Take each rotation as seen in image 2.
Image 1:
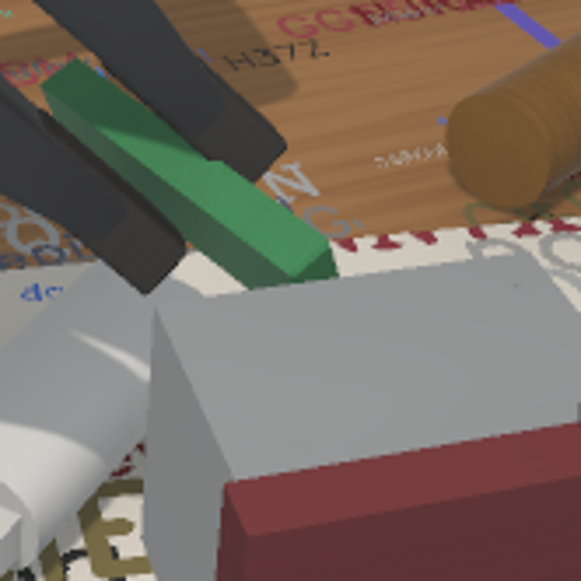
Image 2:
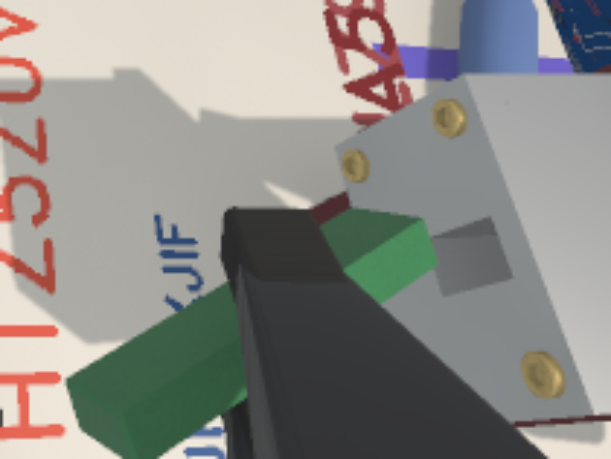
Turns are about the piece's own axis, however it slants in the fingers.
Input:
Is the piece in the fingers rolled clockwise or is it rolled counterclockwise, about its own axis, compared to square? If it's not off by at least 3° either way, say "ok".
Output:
Counterclockwise
